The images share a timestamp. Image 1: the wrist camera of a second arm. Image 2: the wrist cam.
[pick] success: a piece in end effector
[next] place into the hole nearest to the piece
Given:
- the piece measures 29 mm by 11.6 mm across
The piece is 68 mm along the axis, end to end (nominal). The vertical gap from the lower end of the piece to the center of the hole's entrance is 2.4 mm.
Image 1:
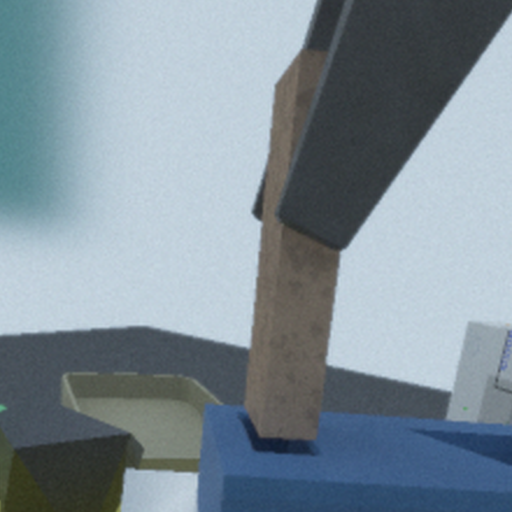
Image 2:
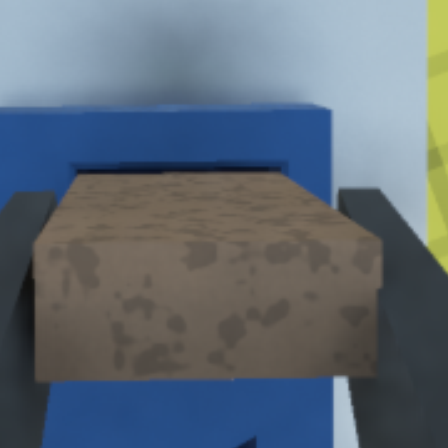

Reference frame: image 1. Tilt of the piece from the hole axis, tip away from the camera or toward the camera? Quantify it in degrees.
2° toward
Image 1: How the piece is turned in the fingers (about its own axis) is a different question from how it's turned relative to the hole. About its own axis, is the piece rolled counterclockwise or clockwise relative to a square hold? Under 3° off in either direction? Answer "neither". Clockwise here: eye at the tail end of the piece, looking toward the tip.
neither
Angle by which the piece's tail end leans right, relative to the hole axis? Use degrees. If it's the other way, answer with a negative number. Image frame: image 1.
-1
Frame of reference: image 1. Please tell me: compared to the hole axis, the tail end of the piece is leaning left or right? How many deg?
1° left
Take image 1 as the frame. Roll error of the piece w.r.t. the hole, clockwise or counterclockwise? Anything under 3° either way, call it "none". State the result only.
none
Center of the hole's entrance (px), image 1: (276,432)
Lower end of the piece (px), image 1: (277,421)
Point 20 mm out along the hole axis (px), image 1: (288,342)
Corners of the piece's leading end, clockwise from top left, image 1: (244,406), (291,409), (316,439), (260,436)
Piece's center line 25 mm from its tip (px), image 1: (290,306)
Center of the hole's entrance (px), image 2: (179,211)
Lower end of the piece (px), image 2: (179,213)
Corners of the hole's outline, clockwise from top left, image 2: (75,169), (281,167), (282,253), (76,255)
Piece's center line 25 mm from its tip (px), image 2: (186,238)
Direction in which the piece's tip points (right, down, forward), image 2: [-0.03, -0.04, 1.00]
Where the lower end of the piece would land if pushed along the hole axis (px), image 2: (179,211)
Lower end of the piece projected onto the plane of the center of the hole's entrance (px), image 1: (276,432)
